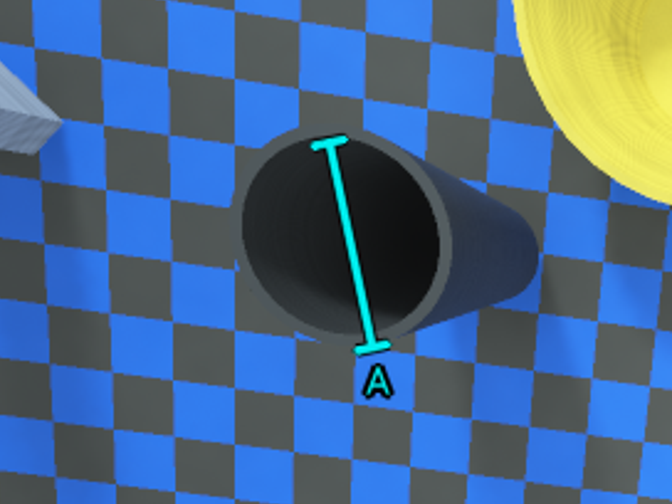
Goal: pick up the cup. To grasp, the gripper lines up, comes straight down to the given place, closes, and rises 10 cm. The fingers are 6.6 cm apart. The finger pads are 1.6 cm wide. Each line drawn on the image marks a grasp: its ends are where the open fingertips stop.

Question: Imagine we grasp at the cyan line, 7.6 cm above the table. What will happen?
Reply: It's held firmly, and lifts cleanly.
